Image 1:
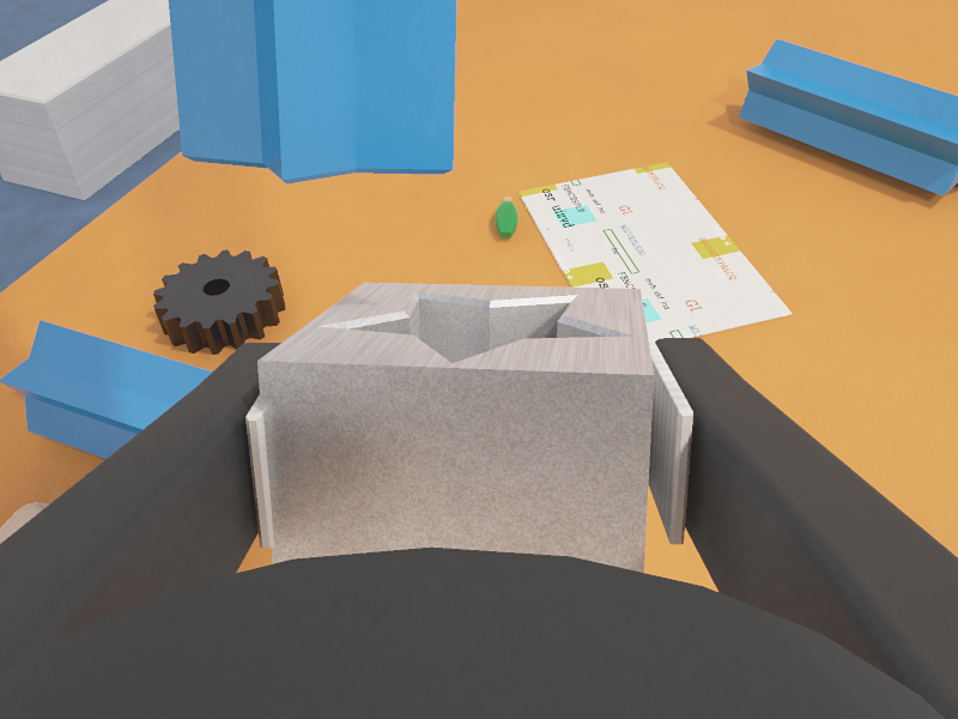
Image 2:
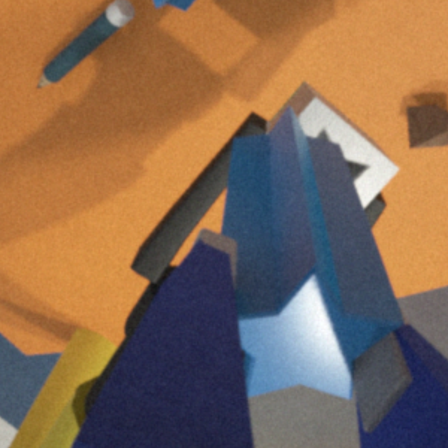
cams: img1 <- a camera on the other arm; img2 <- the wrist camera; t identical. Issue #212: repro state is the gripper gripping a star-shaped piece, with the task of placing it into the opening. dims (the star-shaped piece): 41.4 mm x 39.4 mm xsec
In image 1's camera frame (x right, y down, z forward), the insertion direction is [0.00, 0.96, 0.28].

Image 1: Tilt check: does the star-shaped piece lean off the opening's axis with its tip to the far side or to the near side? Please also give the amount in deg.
5.4° to the far side
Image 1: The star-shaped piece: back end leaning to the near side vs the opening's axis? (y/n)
yes
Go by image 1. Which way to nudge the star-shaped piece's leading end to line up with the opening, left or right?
right
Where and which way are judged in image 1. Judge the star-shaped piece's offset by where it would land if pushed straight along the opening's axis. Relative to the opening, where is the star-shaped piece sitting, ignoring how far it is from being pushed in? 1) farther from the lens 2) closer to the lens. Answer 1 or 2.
1
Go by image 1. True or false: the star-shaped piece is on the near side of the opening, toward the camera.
False
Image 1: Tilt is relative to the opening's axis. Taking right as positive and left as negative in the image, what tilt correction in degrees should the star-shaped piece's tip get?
1.6°
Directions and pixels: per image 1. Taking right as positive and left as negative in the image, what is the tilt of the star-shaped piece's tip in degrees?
-1.6°
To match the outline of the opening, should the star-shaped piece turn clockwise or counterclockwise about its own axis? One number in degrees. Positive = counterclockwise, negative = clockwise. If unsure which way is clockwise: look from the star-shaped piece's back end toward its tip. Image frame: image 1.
-0.9
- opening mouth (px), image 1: [479, 319]
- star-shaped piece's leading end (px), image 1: [328, 161]
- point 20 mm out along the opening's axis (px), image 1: [478, 189]
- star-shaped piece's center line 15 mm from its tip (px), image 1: [325, 60]
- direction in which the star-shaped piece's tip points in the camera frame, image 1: [-0.03, 0.93, 0.36]
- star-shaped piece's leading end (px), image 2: [285, 156]
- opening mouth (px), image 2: [318, 179]
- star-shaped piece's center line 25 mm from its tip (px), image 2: [288, 183]
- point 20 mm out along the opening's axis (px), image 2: [324, 194]
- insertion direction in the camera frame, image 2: [-0.01, -0.24, 0.97]
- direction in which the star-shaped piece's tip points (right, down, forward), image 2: [0.00, -0.33, 0.94]
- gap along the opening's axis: 23.8 mm
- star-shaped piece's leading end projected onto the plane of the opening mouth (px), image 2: [282, 141]
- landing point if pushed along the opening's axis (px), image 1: [335, 310]
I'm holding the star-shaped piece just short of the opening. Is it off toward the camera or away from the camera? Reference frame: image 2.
It's off toward the camera.
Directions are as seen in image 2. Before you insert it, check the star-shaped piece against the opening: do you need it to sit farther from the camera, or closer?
Farther
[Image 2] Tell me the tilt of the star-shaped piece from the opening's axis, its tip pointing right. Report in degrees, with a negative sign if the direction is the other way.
+2.7
